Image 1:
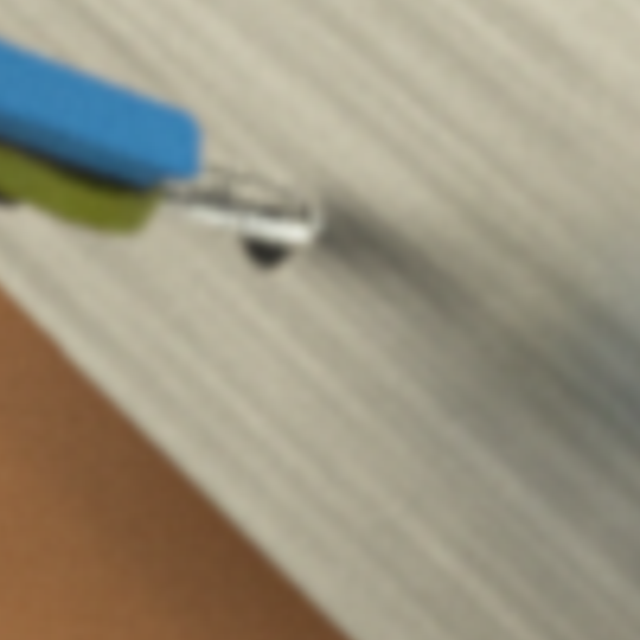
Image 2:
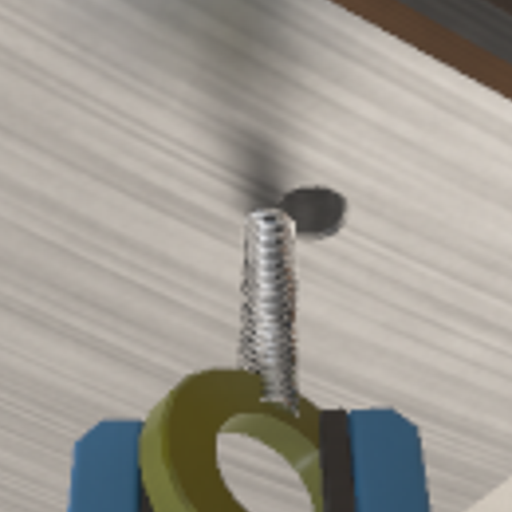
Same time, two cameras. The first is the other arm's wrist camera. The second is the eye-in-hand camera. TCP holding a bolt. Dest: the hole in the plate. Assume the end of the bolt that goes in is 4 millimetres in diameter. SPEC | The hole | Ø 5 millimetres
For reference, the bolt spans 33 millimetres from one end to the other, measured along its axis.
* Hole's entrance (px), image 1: (266, 230)
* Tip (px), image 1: (297, 218)
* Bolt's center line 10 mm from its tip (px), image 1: (197, 190)
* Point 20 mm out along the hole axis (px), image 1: (46, 154)
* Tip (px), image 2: (269, 226)
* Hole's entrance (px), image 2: (310, 214)
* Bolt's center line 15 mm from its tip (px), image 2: (268, 368)
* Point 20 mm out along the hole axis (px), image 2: (329, 419)
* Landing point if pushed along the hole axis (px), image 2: (268, 220)
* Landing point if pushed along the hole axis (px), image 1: (303, 220)
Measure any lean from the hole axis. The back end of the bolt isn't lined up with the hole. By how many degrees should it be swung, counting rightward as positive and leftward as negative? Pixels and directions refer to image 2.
+2°
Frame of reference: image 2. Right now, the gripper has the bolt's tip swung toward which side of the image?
Right
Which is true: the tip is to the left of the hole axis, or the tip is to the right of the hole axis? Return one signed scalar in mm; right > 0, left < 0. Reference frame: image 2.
-3.1
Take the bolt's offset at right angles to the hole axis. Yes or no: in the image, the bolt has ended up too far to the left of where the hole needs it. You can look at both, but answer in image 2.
Yes
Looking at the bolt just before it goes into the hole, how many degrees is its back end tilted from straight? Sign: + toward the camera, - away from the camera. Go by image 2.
+4°
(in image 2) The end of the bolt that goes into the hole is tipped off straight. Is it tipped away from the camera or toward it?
away
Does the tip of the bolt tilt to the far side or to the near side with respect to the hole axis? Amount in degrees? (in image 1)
Far side, 3°
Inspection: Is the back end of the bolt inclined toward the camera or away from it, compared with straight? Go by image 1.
The back end is inclined 3° toward the camera.
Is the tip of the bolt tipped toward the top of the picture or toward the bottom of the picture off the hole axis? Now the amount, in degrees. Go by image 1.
Up, 3°
